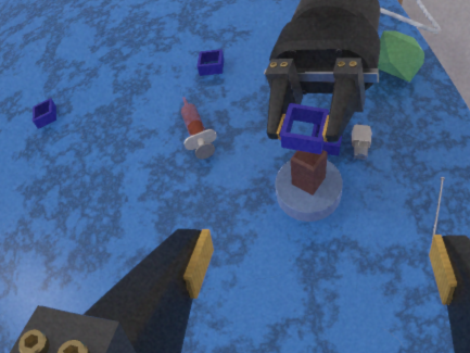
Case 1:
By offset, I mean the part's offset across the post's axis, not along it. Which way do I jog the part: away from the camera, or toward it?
away
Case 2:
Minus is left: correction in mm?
3 mm
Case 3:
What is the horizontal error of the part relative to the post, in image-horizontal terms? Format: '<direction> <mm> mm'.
left 3 mm
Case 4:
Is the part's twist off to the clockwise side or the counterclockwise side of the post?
counterclockwise
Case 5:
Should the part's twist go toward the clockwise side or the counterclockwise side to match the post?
clockwise
